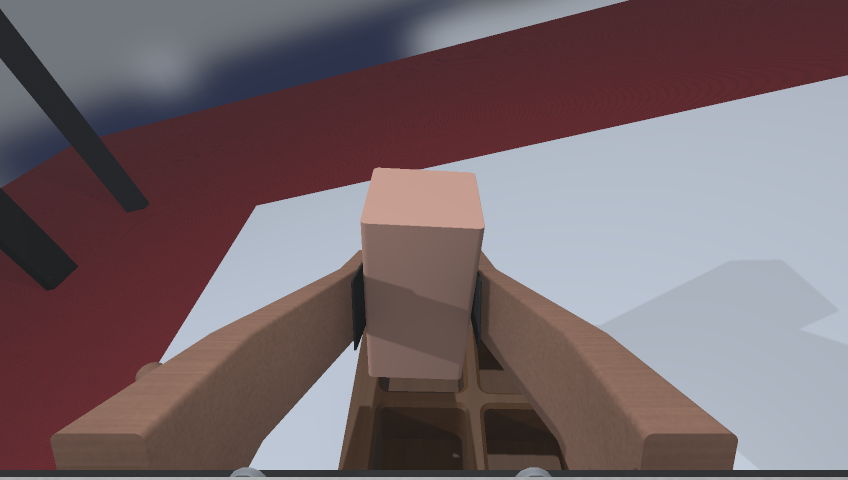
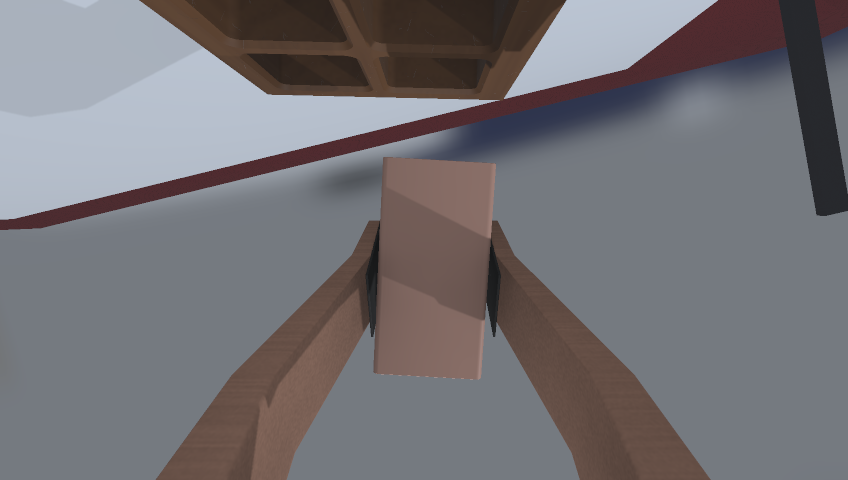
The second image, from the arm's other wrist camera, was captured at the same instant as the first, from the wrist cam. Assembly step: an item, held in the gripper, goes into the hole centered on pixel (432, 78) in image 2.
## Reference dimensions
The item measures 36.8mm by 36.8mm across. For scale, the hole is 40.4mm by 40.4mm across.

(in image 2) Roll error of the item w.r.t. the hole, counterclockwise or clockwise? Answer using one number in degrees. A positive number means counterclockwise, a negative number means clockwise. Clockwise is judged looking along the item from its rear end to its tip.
0
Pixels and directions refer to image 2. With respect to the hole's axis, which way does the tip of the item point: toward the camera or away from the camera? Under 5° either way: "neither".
neither
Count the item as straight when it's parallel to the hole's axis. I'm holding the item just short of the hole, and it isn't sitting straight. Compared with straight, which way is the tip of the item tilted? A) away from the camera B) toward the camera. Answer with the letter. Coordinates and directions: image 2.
B
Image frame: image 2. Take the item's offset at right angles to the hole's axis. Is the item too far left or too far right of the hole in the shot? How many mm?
Right, 3.3 mm
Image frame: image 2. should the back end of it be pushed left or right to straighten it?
right
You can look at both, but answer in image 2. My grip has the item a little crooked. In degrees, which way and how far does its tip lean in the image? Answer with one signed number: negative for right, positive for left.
-2°
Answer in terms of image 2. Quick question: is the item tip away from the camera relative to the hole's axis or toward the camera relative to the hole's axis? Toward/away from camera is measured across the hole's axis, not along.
Toward
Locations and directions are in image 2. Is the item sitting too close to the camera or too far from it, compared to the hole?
Too close
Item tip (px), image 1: x=416, y=341
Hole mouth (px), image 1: x=424, y=354
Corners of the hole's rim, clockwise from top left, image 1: x=389, y=324, x=460, y=326, x=464, y=389, x=381, y=388
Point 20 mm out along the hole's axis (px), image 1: x=424, y=329
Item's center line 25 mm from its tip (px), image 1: x=418, y=299
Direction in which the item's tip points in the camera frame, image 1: [-0.06, 0.81, 0.58]
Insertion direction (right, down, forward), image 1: [-0.02, 0.80, 0.60]
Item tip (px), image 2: x=438, y=165
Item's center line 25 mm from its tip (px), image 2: x=435, y=233
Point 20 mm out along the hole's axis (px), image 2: x=431, y=127
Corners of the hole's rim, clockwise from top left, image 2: x=376, y=58, x=488, y=61, x=475, y=93, x=388, y=91
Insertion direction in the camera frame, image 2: [0.02, -1.00, -0.06]
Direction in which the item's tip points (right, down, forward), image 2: [0.06, -0.99, -0.09]
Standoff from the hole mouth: 38.0 mm
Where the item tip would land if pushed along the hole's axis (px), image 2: x=441, y=58
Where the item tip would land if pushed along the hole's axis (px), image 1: x=416, y=392
